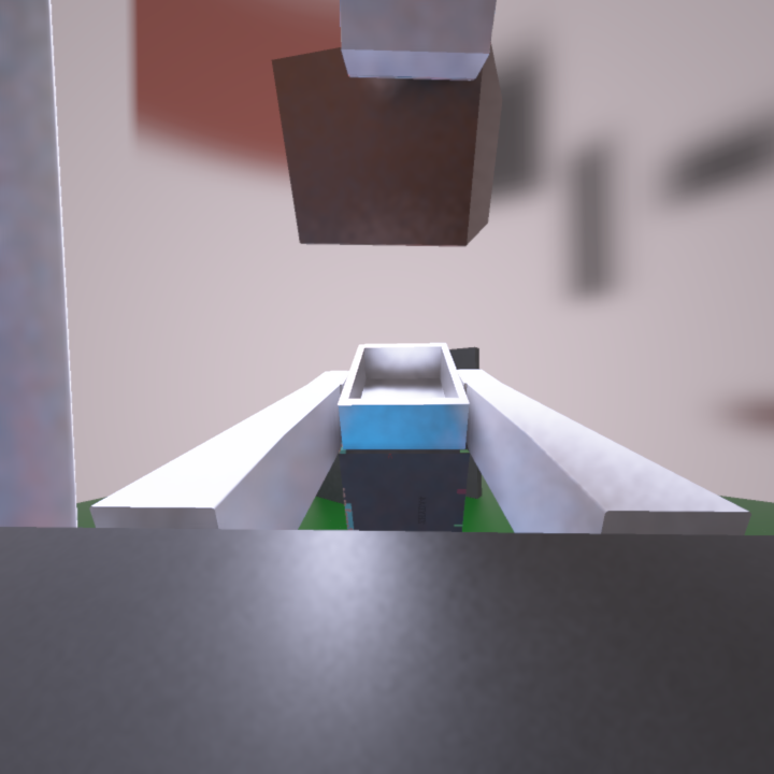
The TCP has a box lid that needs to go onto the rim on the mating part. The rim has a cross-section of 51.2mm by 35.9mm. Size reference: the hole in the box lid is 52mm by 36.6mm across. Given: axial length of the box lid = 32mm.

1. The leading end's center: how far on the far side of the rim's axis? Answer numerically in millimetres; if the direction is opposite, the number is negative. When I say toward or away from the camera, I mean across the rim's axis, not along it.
-0.1
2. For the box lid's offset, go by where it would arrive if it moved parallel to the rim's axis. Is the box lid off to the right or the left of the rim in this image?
The right
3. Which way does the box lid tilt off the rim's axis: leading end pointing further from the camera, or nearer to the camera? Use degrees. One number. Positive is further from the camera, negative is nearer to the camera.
5
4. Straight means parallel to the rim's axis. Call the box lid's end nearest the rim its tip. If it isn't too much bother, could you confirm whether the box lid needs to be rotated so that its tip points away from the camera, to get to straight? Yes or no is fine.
No
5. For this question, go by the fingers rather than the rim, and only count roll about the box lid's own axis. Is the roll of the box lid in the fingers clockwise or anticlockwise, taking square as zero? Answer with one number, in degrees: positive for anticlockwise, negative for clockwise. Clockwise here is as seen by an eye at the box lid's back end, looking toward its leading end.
-19
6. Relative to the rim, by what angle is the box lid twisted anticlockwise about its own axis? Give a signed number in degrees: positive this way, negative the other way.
-17
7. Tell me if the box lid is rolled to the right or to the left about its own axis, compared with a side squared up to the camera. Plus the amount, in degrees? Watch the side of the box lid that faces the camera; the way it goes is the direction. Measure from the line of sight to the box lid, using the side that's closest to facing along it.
16° left
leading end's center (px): [410, 232]
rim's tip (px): [402, 367]
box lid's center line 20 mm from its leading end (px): [410, 146]
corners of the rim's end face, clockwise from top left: [359, 344], [445, 343], [469, 403], [338, 404]
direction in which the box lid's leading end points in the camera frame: [0.03, 0.86, 0.51]
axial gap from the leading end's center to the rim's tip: 42.1 mm
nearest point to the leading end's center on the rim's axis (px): [401, 232]
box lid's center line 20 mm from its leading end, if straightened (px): [410, 147]
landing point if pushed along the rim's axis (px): [410, 367]
